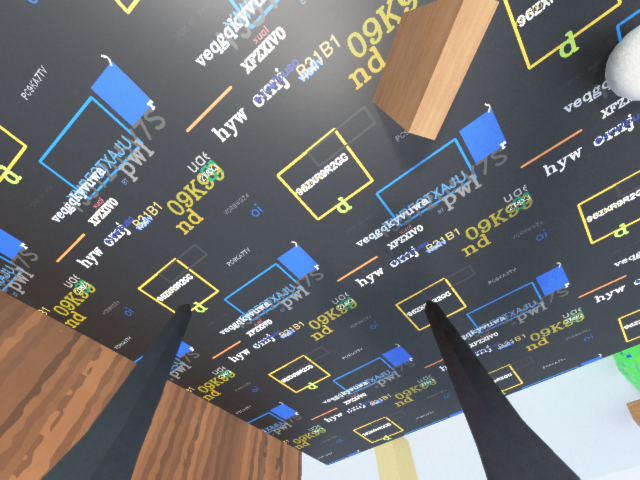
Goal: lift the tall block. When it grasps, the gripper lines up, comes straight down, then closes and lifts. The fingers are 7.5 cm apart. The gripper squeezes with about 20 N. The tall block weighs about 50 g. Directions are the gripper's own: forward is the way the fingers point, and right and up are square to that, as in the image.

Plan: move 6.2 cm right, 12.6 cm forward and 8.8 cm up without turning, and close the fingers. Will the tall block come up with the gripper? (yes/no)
yes

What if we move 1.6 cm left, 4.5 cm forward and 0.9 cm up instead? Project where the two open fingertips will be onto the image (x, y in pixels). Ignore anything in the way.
[182, 215] and [358, 215]

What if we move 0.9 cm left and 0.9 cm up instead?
[154, 286] and [403, 283]
